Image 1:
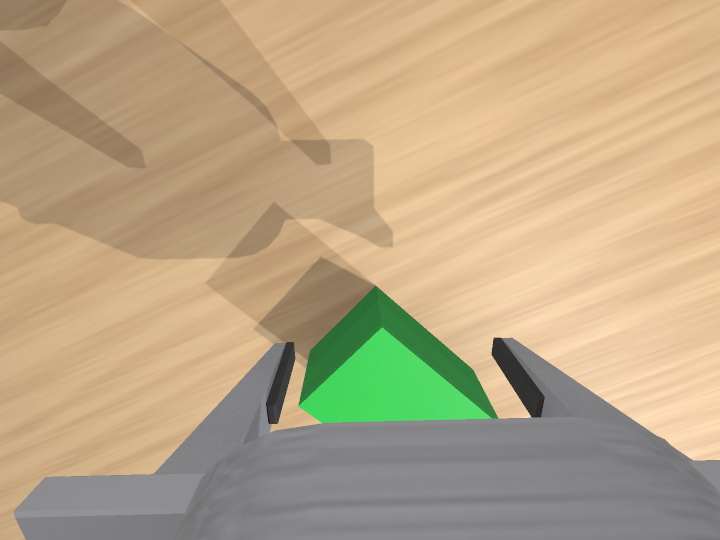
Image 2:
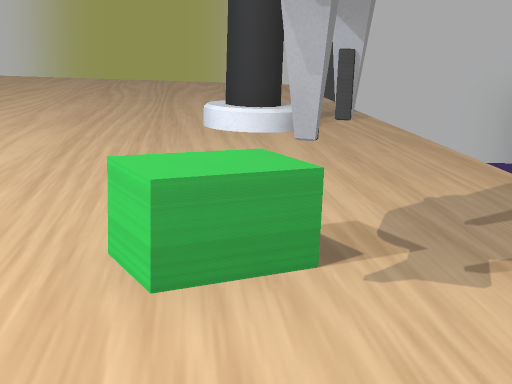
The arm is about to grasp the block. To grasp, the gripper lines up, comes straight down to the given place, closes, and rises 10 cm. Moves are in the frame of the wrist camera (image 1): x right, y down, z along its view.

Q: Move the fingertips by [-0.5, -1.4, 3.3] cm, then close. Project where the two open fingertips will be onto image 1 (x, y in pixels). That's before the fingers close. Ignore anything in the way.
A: [298, 292] and [446, 289]

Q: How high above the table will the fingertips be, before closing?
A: 1.2 cm

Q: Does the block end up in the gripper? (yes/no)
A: no

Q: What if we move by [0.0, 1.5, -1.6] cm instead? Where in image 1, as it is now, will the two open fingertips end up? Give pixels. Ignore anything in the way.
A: [282, 428] and [517, 422]

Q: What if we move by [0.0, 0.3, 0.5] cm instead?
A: [296, 355] and [483, 351]

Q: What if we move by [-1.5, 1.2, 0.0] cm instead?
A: [240, 393] and [437, 388]
